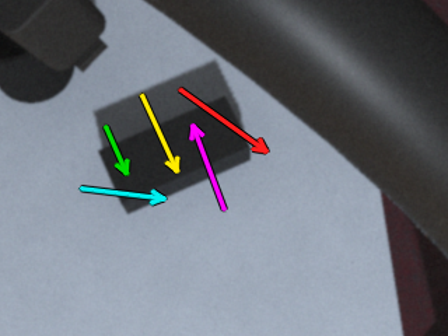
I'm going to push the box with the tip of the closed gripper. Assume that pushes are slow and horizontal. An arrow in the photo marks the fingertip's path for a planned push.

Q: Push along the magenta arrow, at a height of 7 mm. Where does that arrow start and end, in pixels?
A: From (224, 208) to (193, 126)

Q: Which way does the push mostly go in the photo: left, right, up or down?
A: up

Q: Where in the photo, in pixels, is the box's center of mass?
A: (176, 155)

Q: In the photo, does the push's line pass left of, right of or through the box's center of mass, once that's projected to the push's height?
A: Right of it

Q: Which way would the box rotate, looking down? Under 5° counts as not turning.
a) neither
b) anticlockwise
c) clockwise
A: b
